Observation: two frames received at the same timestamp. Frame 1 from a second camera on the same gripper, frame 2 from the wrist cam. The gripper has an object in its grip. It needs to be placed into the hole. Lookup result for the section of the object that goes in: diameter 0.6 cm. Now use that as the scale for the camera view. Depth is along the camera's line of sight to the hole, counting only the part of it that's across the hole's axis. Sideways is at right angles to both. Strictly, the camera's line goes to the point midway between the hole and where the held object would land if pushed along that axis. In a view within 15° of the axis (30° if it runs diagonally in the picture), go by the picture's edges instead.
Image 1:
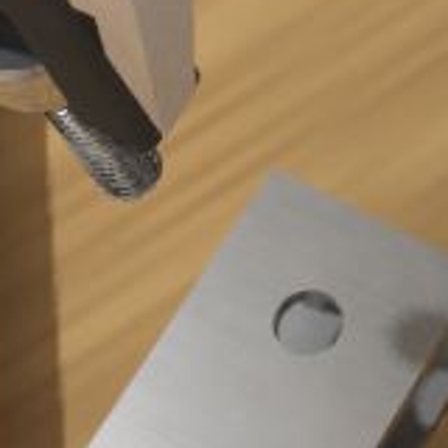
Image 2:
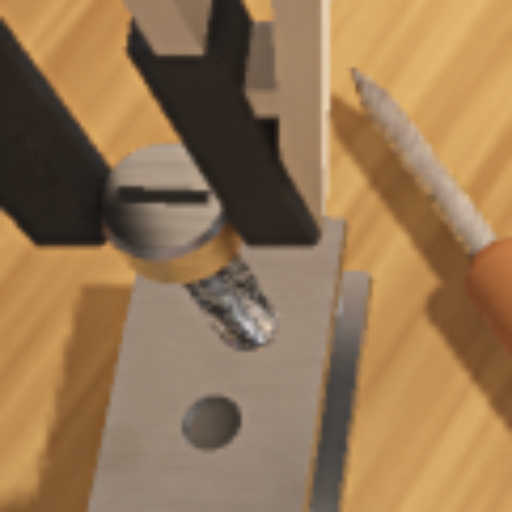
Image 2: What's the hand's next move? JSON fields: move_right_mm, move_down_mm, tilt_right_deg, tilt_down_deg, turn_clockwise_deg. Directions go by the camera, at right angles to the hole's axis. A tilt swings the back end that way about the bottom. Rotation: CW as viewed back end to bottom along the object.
{"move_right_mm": -11.8, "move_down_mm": 0.7, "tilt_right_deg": -1, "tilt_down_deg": -1, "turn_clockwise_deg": 0}

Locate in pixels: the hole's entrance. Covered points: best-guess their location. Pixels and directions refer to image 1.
(308, 322)

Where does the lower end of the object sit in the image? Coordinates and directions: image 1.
(129, 171)

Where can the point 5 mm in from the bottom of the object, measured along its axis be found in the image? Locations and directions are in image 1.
(112, 145)

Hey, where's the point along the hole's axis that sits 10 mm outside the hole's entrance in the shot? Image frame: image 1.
(289, 286)

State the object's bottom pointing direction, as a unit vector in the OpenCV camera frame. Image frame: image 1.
[0.01, 0.38, 0.92]

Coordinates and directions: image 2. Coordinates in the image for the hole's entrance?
(211, 422)

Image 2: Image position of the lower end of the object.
(249, 326)

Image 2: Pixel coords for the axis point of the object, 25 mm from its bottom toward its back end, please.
(169, 205)

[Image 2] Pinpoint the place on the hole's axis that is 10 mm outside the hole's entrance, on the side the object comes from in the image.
(183, 391)

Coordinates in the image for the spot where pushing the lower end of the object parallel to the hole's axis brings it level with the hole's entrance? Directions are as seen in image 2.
(313, 417)

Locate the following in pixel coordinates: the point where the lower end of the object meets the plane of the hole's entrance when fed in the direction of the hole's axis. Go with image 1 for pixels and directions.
(201, 280)
